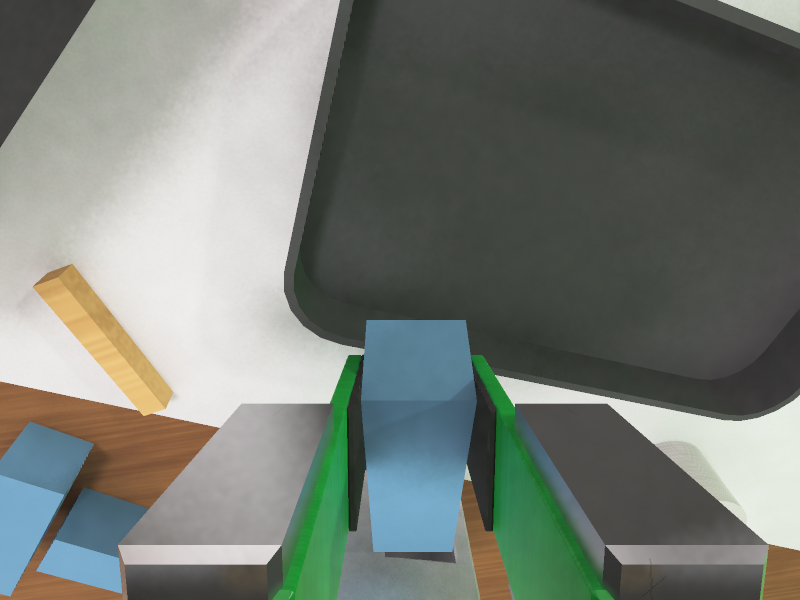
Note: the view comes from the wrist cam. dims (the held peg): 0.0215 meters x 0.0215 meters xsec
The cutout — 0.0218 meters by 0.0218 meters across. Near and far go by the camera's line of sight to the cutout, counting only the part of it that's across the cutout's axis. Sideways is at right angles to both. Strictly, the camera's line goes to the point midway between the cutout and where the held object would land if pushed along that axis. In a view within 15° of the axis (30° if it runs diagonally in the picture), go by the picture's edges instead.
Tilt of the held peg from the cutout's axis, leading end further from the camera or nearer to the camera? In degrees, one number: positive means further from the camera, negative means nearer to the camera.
16
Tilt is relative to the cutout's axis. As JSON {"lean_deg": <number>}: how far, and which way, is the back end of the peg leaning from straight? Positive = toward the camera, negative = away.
{"lean_deg": 16}
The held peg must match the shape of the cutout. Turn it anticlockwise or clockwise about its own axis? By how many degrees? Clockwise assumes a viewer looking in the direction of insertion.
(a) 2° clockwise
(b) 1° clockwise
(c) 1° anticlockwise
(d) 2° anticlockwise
d
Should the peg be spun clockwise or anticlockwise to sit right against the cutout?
anticlockwise
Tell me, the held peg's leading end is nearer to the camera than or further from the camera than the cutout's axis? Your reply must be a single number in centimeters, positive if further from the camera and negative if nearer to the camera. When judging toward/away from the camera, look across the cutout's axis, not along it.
-0.7
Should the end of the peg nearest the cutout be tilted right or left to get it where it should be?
left
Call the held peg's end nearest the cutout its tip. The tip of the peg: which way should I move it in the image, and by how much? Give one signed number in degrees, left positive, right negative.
9°
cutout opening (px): (417, 525)
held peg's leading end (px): (412, 513)
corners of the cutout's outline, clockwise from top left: (382, 491), (446, 499), (456, 561), (385, 555)
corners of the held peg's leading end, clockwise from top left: (376, 478), (446, 478), (452, 551), (373, 551)
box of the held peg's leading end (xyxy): [373, 478, 452, 551]
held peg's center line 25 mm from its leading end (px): (413, 467)
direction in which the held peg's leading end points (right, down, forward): [0.00, 0.75, 0.66]
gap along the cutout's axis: 1.3 cm
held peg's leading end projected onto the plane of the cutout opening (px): (401, 539)
